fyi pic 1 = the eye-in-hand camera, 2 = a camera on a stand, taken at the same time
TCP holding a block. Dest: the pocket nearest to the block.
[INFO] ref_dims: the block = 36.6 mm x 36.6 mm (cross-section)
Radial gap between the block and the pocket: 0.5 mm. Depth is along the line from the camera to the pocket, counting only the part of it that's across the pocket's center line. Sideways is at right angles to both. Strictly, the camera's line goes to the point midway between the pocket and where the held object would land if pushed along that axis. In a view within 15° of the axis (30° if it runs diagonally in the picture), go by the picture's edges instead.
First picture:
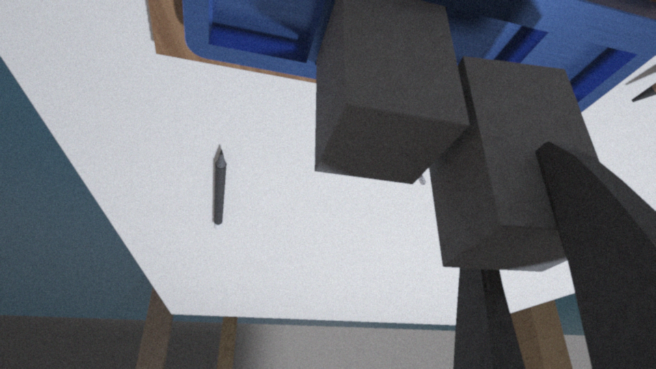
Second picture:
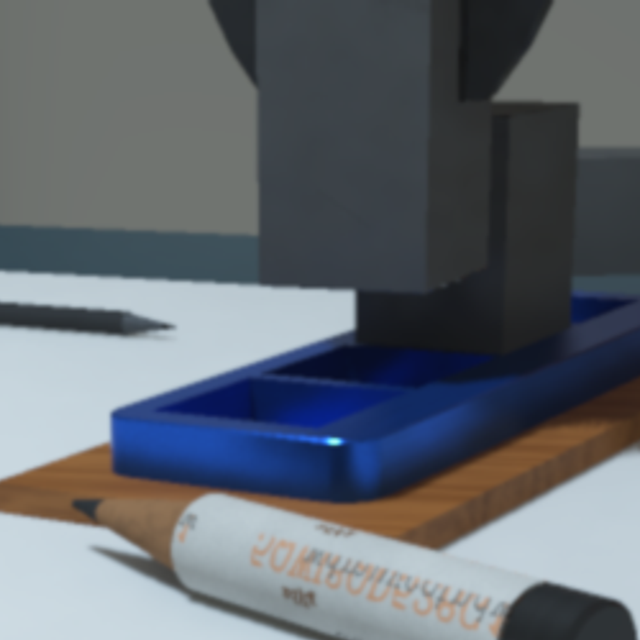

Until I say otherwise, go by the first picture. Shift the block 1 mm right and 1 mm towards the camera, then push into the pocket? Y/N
No. That move goes the wrong way. Roll the block 6° clockwise, as seen from its rear end. Move the block 1 mm left and 1 mm towards the camera. Then slide it straight in.

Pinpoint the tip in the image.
(487, 97)

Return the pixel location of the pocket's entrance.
(473, 59)

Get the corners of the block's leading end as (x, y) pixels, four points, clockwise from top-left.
(463, 55), (564, 68), (505, 131), (422, 122)

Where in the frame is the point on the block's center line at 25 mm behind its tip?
(500, 154)

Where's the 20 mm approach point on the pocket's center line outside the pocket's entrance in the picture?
(483, 99)

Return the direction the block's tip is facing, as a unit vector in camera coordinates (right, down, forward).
[0.00, -0.88, 0.48]

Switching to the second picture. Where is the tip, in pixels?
(374, 277)

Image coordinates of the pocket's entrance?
(378, 365)

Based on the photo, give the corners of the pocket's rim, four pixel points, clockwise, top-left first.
(258, 374), (344, 344), (497, 356), (417, 388)

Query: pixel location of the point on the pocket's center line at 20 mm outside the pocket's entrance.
(379, 270)

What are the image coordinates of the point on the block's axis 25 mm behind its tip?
(376, 154)

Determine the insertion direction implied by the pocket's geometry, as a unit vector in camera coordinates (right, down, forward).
[0.04, 0.93, 0.37]

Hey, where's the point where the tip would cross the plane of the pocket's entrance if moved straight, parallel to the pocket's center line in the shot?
(374, 367)

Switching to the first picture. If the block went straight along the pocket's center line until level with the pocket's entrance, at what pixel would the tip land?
(478, 60)
